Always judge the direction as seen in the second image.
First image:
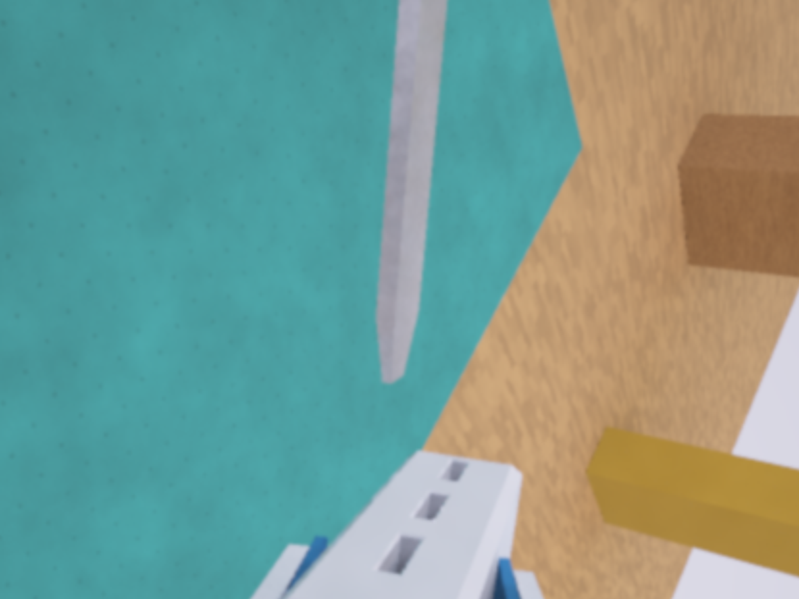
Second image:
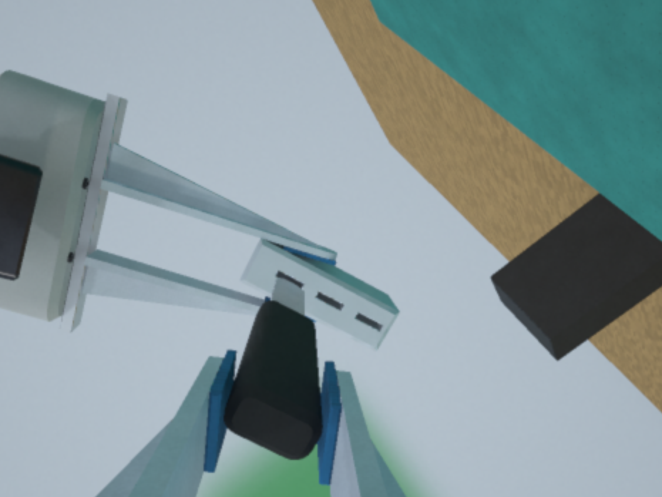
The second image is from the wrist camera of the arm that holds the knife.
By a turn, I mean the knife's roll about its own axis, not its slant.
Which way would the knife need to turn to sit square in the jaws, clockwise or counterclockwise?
Counterclockwise
